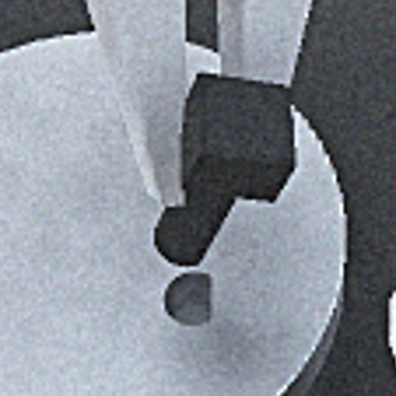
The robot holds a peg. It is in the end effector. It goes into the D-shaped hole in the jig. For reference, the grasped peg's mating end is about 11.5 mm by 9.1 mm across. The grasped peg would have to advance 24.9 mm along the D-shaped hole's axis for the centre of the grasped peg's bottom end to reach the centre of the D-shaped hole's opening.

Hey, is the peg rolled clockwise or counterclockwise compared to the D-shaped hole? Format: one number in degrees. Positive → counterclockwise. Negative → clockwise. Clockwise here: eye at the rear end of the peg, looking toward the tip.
-0.6
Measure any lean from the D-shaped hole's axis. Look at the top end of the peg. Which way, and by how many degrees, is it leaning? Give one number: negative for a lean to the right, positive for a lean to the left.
-19.7°
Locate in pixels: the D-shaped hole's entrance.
(193,298)
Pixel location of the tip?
(182,241)
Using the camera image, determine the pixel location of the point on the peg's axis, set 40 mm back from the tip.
(244,123)
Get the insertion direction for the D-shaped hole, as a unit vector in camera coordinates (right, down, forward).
[0.08, 0.53, 0.84]
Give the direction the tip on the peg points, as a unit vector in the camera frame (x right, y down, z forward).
[-0.26, 0.52, 0.81]
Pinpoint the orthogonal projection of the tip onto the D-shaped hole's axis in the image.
(182,239)
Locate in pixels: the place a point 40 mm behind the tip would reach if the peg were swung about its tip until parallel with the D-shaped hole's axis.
(159,121)
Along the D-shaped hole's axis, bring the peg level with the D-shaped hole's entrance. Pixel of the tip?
(193,299)
